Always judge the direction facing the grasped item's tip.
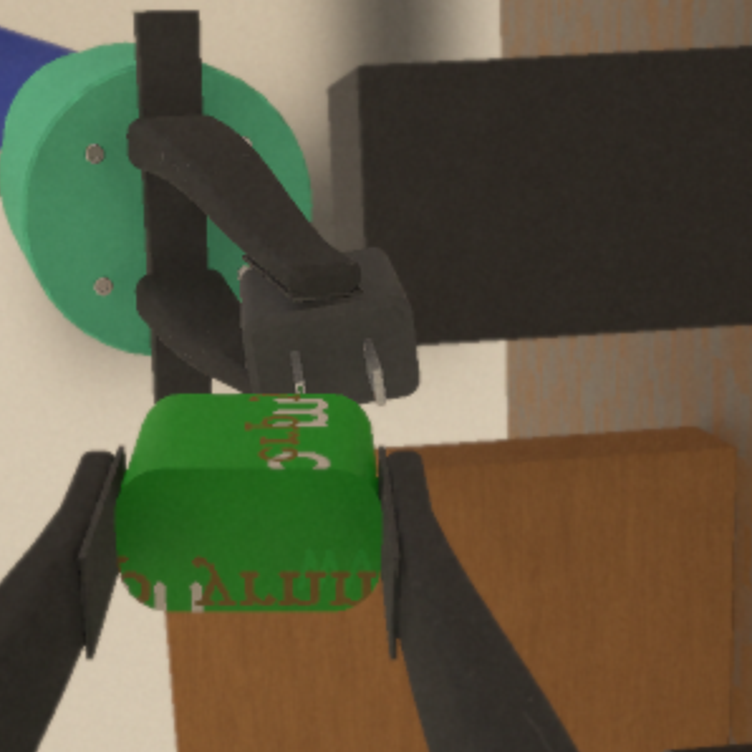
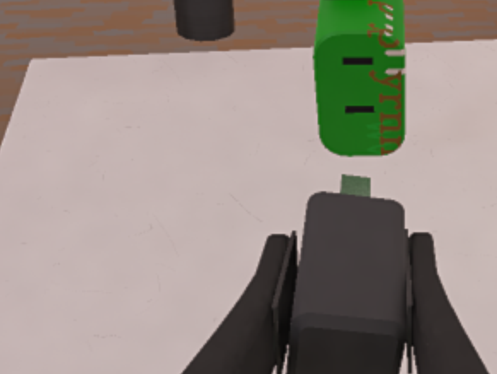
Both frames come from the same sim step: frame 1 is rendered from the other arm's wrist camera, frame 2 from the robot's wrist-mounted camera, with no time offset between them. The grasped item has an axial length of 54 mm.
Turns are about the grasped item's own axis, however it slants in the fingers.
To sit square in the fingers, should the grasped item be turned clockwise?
Yes
